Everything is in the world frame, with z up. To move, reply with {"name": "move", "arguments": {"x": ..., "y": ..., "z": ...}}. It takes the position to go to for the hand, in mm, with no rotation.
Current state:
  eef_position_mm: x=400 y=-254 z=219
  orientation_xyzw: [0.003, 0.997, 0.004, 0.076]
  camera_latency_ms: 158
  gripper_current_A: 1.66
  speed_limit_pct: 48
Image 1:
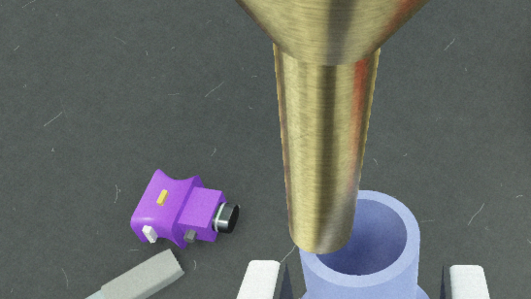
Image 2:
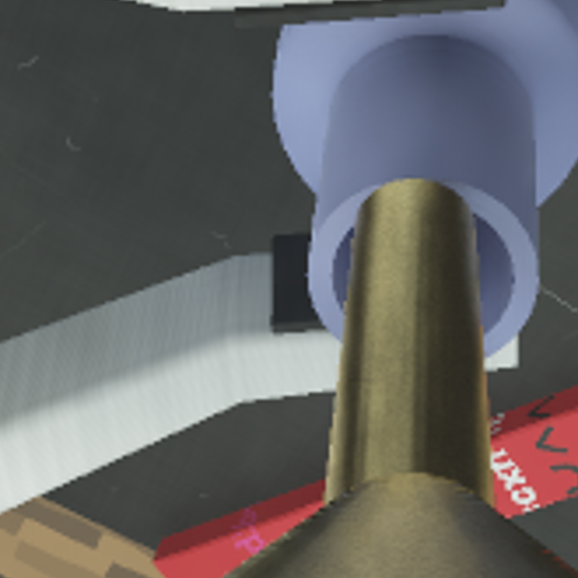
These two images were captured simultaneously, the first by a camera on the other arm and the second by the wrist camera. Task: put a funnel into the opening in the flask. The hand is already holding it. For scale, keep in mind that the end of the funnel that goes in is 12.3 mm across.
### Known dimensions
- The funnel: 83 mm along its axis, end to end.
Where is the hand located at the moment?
x=400 y=-254 z=219

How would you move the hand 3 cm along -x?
{"name": "move", "arguments": {"x": 370, "y": -254, "z": 219}}
